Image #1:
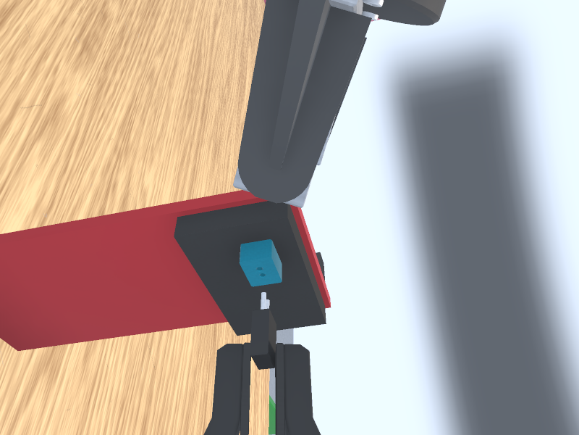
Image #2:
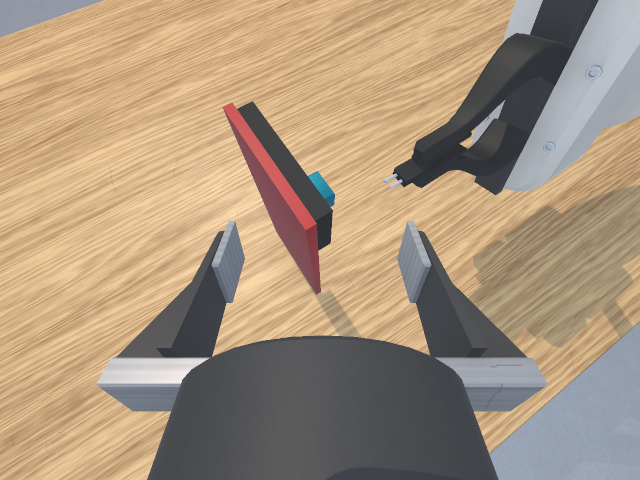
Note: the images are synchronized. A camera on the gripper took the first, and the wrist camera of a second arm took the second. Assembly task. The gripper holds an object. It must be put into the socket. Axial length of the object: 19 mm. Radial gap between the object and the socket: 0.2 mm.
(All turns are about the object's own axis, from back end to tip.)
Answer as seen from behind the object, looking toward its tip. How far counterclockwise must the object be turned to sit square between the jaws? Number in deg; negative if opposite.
-15
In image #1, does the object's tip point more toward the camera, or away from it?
Away
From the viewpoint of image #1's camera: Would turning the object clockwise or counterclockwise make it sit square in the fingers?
Clockwise
